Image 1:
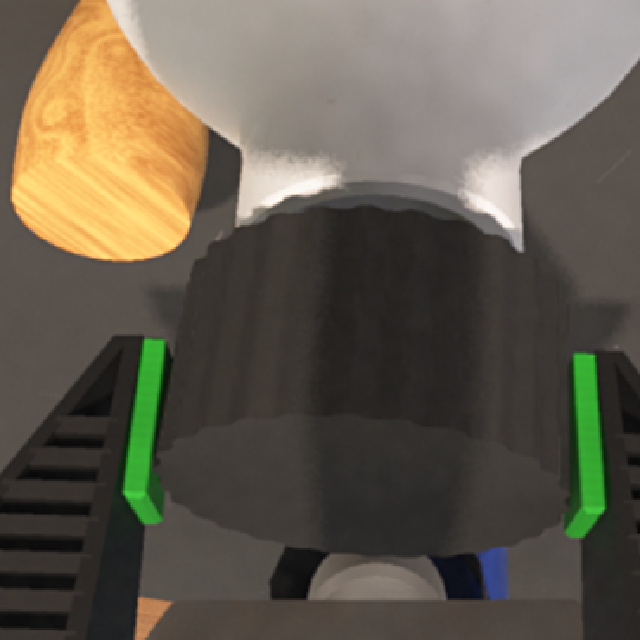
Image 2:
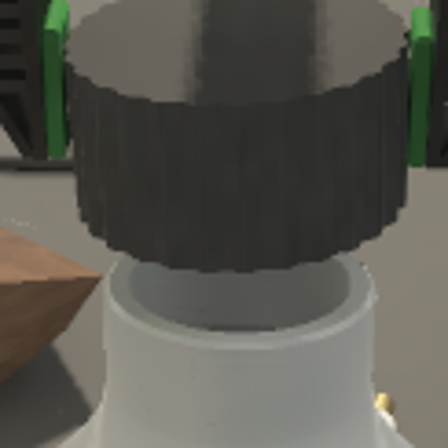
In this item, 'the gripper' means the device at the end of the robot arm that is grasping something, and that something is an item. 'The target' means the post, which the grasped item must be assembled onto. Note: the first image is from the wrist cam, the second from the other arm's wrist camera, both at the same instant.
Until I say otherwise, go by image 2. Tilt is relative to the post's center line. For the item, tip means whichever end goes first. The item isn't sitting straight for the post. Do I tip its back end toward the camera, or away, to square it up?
Away

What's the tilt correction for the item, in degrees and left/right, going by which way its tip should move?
3° left

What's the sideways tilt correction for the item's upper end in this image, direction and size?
Right, 3°

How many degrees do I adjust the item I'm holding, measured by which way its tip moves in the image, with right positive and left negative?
-3°

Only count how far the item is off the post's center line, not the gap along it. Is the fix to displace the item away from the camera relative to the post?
No

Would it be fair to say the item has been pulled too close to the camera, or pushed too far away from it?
pushed
